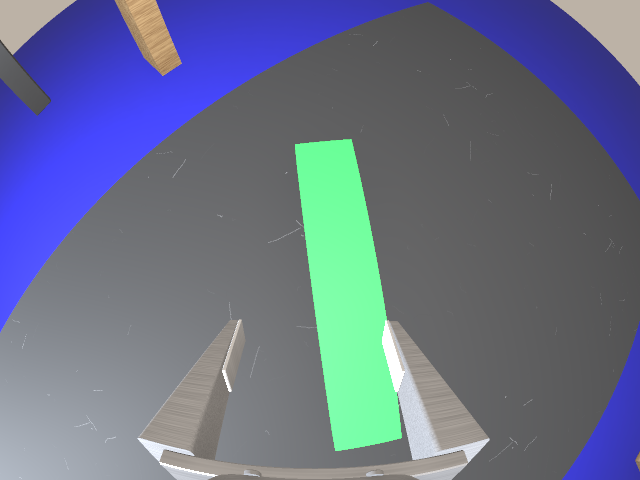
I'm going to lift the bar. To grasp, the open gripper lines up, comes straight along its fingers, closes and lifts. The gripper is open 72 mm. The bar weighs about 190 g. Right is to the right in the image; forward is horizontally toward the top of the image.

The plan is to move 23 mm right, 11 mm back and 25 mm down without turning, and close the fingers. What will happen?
It's held firmly, and lifts cleanly.
